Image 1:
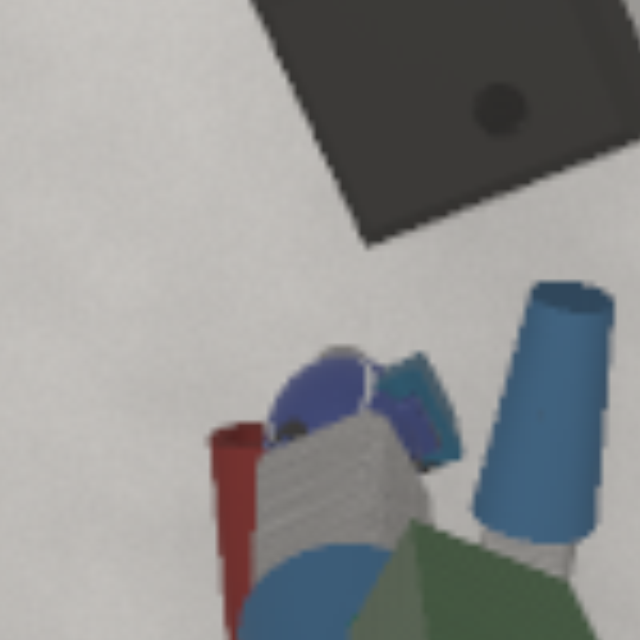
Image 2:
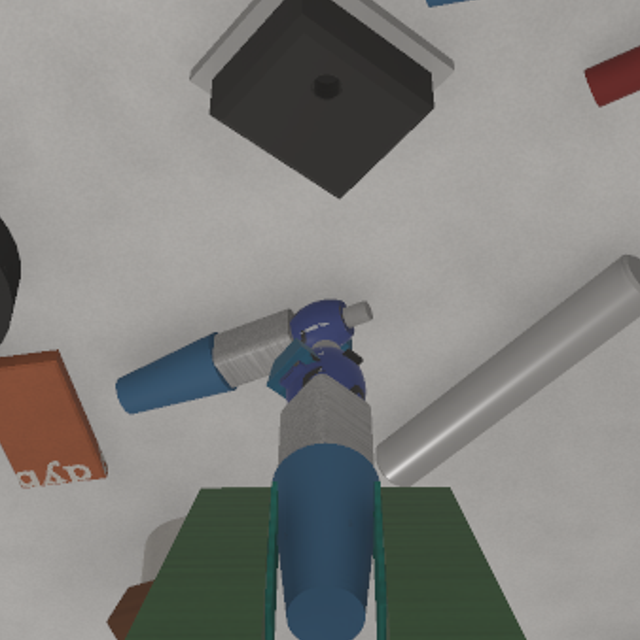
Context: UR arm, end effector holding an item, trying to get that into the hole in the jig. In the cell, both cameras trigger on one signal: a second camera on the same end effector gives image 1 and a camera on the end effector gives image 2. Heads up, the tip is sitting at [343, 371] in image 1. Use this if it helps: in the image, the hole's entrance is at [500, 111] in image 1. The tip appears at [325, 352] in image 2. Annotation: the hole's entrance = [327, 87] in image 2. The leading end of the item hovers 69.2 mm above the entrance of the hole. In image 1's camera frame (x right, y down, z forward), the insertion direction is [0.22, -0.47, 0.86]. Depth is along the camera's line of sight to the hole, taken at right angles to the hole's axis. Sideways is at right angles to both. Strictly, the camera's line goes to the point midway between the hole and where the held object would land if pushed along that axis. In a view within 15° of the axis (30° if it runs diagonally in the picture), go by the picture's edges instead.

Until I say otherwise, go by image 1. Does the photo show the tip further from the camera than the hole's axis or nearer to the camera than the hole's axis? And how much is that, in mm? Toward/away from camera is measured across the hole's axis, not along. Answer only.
nearer, 0.3 mm
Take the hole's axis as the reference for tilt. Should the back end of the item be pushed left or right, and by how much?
Left, 14°
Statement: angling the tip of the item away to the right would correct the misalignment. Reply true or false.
true
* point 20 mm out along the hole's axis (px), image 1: [462, 173]
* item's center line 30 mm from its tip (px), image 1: [346, 591]
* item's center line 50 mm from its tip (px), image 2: [325, 560]
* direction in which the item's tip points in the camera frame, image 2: [-0.03, -0.50, 0.87]
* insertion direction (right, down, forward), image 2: [-0.02, -0.70, 0.71]
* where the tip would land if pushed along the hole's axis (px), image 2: [325, 87]
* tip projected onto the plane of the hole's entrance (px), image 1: [501, 108]
